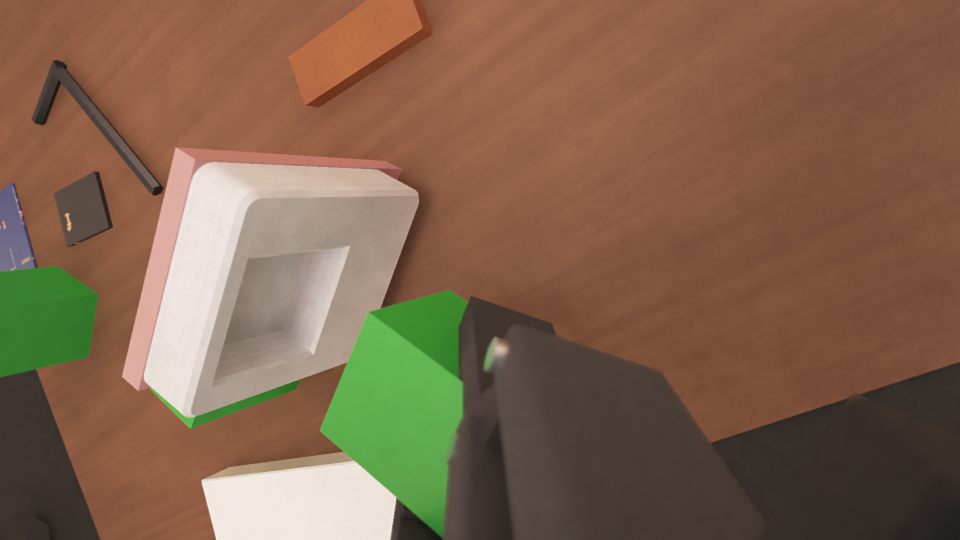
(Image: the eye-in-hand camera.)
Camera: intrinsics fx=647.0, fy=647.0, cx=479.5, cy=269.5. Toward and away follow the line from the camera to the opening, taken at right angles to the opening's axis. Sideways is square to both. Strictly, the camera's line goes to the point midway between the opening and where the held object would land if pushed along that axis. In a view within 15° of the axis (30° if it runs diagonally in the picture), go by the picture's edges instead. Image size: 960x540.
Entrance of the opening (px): [285, 312]
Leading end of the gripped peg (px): [388, 356]
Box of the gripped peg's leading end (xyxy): [319, 289, 449, 430]
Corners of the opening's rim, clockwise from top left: [250, 261], [346, 249], [312, 352], [215, 382]
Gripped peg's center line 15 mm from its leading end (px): [437, 394]
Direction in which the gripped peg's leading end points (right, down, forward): [-0.78, -0.51, 0.37]
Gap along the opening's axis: 28.6 mm
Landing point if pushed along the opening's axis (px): [300, 296]
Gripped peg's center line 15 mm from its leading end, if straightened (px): [439, 391]

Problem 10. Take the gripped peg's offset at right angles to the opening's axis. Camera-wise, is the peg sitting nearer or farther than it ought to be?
farther

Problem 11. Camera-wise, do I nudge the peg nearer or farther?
nearer

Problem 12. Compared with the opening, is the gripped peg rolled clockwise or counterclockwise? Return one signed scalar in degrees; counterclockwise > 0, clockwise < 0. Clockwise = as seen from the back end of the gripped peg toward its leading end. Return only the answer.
+1

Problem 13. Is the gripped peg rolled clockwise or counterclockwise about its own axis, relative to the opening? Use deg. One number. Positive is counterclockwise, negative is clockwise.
+1

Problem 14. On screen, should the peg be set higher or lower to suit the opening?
lower

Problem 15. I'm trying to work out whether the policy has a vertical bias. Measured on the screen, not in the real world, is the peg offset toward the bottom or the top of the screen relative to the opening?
Top

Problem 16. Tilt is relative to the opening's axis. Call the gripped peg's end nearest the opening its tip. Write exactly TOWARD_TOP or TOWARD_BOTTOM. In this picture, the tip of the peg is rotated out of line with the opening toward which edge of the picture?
TOWARD_TOP

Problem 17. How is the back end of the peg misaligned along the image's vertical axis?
Tilted down
